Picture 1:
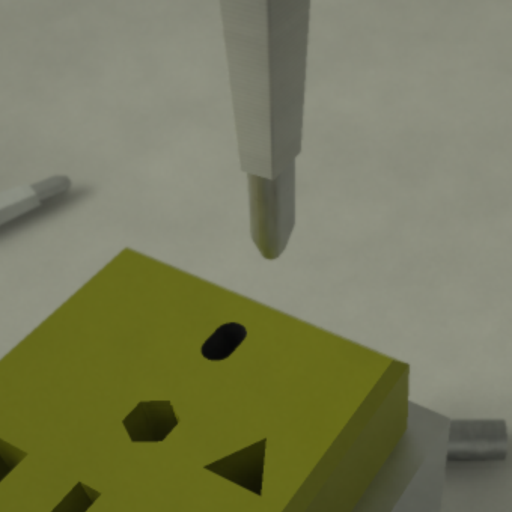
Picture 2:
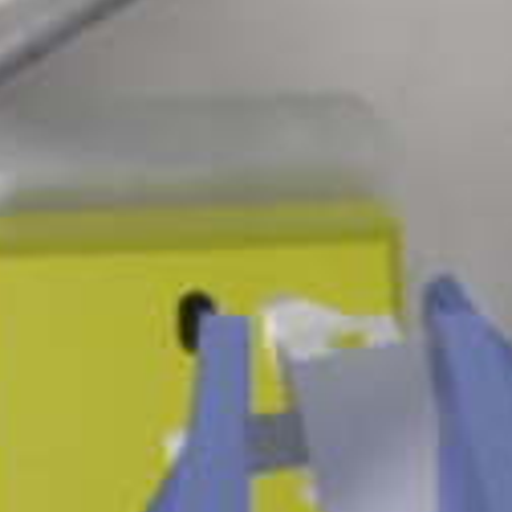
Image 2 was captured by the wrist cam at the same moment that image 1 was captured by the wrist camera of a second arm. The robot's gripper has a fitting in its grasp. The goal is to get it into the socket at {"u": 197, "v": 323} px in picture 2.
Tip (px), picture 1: [273, 250]
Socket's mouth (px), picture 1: [224, 341]
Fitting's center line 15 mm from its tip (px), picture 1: [270, 138]
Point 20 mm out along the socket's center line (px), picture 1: [195, 231]
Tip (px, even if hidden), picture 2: [276, 321]
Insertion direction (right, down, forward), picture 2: [-0.08, -0.06, 0.99]
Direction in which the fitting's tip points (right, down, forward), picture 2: [-0.11, 0.07, 0.99]
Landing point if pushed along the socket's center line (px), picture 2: [264, 284]
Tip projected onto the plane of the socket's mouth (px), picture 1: [288, 341]
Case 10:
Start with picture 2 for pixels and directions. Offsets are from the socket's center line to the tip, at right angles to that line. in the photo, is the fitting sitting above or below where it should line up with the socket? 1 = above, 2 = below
1
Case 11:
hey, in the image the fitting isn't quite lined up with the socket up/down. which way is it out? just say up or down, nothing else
up
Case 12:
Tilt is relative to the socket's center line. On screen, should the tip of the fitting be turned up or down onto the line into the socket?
up
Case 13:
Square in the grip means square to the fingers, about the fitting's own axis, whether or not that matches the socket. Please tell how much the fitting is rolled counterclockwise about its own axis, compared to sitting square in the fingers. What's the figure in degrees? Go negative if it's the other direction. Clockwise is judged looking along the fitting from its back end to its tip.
10
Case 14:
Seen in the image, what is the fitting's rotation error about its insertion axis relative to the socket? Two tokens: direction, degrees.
anticlockwise 8
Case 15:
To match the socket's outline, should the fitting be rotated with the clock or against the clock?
with
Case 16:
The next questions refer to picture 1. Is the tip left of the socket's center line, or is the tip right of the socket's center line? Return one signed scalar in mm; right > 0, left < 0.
9
